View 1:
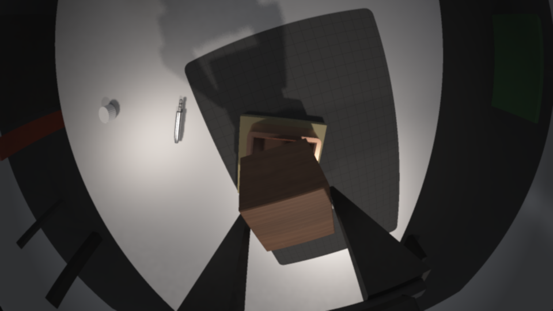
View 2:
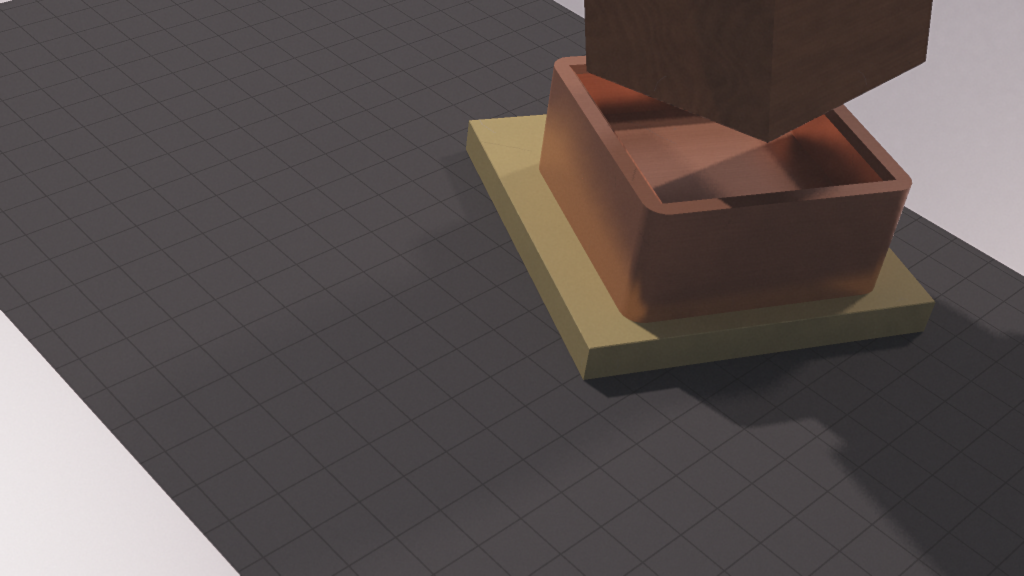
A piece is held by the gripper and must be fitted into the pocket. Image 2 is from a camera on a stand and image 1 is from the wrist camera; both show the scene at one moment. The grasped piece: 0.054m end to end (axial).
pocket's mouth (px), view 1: [280, 168]
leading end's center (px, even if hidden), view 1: [281, 172]
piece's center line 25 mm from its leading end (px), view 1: [286, 193]
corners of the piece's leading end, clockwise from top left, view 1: [241, 157], [305, 138], [315, 184], [262, 200]
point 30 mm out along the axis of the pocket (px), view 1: [282, 186]
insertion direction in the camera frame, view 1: [-0.01, -0.39, 0.92]
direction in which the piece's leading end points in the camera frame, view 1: [-0.13, -0.53, 0.84]
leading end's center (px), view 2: [753, 69]
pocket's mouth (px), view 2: [726, 120]
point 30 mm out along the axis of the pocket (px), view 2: [755, 3]
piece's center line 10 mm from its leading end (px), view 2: [755, 26]
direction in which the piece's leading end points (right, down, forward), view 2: [0.07, 0.84, 0.55]
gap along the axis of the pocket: 16.4 mm
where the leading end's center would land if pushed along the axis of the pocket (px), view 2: [737, 131]
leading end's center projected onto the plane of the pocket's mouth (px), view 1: [280, 163]
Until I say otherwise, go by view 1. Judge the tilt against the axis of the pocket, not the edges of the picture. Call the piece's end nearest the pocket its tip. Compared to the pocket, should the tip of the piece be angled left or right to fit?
Right.
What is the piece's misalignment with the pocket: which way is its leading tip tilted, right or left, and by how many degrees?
Left, 6 degrees
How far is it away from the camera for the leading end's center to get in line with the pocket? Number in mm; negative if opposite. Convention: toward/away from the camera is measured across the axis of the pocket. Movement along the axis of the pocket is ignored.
5.0
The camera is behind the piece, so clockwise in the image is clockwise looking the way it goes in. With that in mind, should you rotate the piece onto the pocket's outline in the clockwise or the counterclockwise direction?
Rotate it in the clockwise direction.
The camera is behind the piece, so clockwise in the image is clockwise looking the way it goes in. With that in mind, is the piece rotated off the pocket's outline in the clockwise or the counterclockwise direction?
It's rotated off in the counterclockwise direction.
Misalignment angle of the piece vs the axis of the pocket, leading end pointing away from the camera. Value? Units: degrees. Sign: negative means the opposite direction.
-10
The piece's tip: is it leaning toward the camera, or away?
toward
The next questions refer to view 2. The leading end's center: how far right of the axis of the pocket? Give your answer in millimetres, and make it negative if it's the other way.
3.2
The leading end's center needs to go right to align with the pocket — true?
no
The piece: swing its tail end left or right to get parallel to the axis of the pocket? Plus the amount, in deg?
11° right
